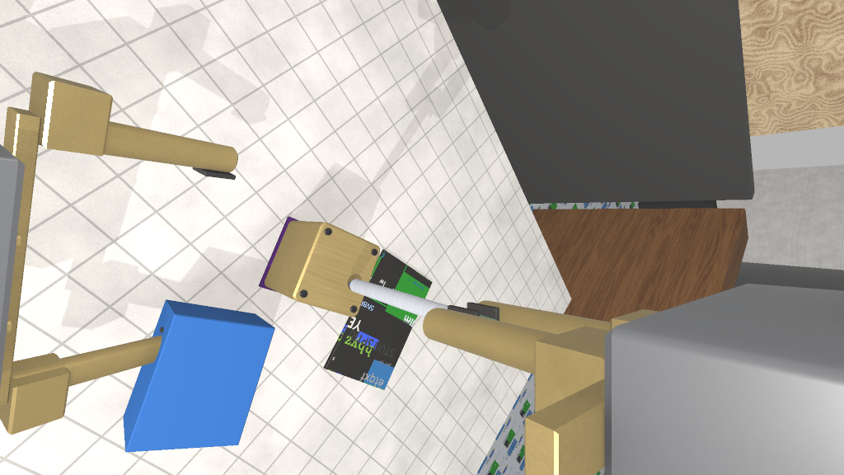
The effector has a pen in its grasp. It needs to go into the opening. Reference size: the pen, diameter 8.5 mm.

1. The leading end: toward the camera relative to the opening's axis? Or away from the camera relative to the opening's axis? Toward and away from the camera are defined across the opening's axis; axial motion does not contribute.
toward
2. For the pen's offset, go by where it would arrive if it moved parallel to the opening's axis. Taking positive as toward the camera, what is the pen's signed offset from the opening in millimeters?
+4.4 mm
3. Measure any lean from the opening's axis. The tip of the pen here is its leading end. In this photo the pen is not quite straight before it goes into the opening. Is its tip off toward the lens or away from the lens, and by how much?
Away from the lens, 5°
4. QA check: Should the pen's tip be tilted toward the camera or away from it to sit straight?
The tip should be tilted 5° toward the camera.
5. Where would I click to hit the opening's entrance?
[354, 282]
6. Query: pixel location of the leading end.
[348, 283]
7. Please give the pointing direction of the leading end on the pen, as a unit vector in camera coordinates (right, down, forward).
[-0.58, -0.04, 0.81]
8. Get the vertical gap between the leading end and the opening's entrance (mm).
0.2 mm
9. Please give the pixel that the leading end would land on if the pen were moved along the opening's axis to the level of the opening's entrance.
[348, 283]
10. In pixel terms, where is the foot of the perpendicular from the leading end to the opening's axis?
[355, 282]
